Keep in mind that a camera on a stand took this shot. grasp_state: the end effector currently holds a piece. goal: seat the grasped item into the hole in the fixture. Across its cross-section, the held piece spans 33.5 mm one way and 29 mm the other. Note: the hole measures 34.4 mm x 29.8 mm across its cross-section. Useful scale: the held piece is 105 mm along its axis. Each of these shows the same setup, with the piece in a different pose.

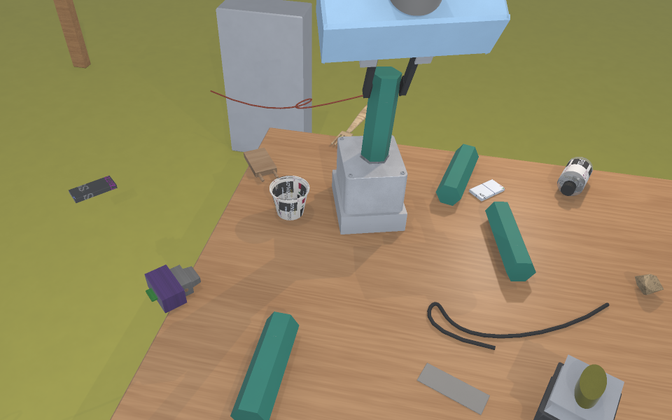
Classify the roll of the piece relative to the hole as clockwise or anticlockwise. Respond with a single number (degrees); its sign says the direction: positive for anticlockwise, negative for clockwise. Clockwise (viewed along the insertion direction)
0

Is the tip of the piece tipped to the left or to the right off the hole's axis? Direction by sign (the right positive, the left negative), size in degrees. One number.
-3

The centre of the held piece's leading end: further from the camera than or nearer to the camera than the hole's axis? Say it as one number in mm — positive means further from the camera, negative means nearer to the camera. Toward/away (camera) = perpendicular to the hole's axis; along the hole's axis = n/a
0.2
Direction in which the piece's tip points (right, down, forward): [-0.08, 0.76, 0.64]

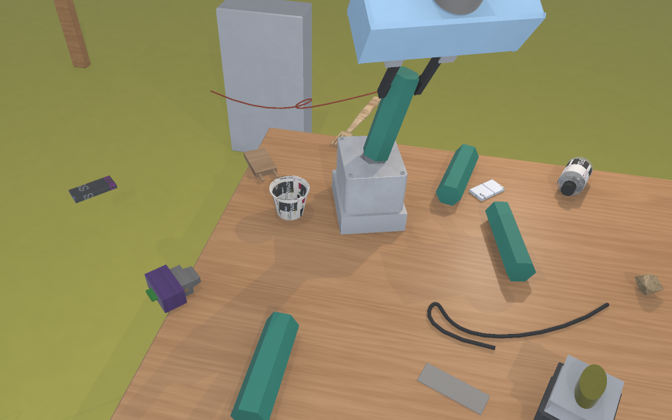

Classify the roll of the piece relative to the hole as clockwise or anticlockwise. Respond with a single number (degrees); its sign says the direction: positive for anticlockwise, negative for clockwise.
22

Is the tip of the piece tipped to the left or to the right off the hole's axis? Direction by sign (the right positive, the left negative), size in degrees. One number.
-14

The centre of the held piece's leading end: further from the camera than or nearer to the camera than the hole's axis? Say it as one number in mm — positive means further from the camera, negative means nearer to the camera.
-2.9
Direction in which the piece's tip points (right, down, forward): [-0.27, 0.76, 0.59]

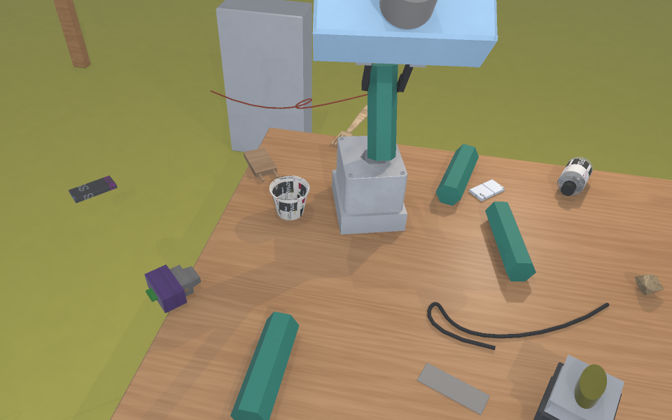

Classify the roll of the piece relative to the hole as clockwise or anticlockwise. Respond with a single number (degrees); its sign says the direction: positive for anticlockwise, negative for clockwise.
-3

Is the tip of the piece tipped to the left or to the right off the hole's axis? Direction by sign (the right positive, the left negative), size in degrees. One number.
5

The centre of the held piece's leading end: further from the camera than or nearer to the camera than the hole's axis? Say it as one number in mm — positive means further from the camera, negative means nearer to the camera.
-10.3
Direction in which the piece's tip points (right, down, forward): [0.02, 0.93, 0.36]

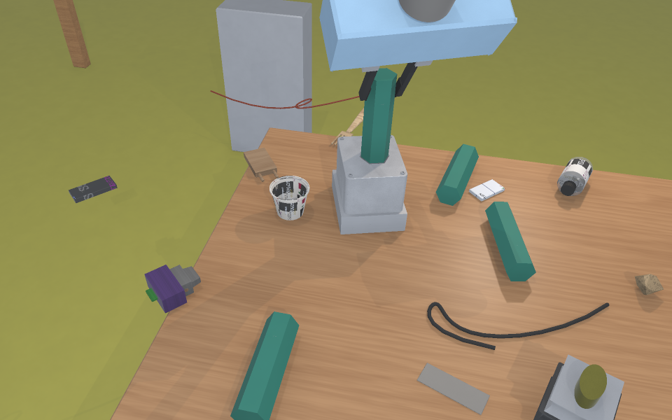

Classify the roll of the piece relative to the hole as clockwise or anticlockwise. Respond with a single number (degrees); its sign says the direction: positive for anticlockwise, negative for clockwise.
0

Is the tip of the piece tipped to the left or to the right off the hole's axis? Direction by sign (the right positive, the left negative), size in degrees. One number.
0

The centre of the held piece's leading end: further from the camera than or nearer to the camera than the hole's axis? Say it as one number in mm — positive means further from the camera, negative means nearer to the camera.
-0.1
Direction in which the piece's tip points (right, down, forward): [-0.03, 0.76, 0.65]

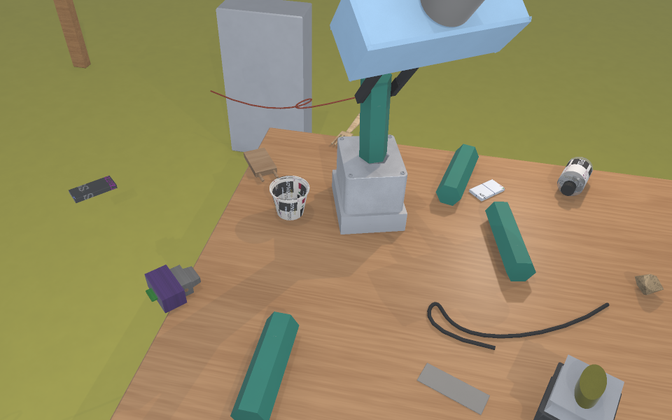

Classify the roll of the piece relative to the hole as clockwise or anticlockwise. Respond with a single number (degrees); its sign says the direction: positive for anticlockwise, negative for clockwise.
4

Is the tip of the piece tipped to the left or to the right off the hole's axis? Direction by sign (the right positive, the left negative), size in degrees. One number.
2

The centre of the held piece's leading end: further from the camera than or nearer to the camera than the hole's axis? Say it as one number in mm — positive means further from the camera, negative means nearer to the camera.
-5.7
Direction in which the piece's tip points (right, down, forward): [0.02, 0.71, 0.71]
